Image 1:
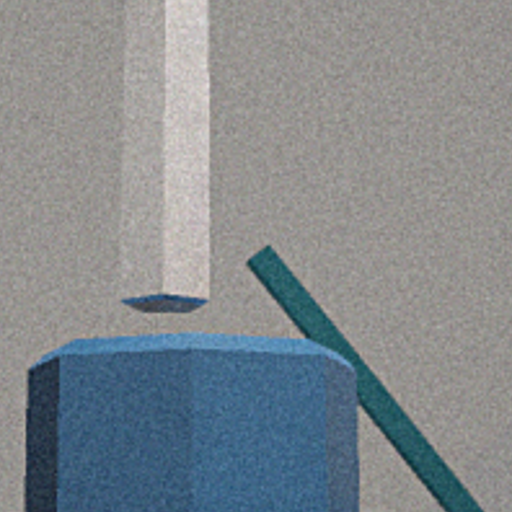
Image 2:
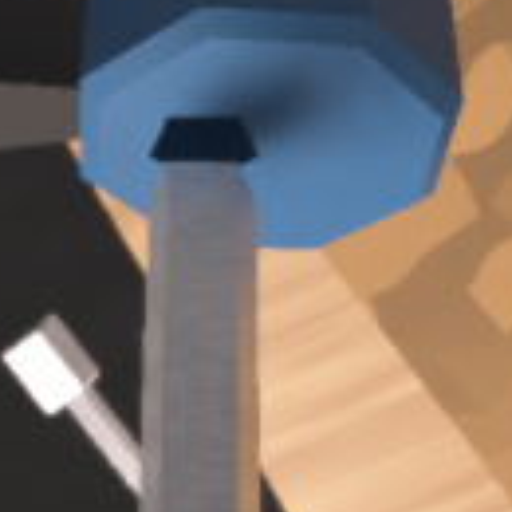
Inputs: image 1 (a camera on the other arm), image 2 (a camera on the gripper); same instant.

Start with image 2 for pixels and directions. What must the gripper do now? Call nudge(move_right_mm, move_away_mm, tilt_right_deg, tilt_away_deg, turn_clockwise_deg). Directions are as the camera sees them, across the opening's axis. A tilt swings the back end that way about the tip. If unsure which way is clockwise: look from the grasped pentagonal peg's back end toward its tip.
nudge(0.0, 0.1, 0, 0, 0)
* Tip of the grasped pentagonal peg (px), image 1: (165, 306)
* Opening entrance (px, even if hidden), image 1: (165, 348)
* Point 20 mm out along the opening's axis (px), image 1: (166, 191)
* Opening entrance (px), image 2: (203, 146)
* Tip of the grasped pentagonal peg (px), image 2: (202, 186)
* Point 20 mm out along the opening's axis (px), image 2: (201, 309)
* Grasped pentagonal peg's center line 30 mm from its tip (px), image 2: (200, 450)
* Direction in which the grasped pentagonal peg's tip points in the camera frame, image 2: [0.00, -0.86, 0.50]
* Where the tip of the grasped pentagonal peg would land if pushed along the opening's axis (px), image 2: (203, 145)
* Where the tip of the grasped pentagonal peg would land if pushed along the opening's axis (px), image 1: (164, 348)
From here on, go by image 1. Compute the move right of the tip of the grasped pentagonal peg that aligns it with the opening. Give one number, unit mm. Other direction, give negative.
0
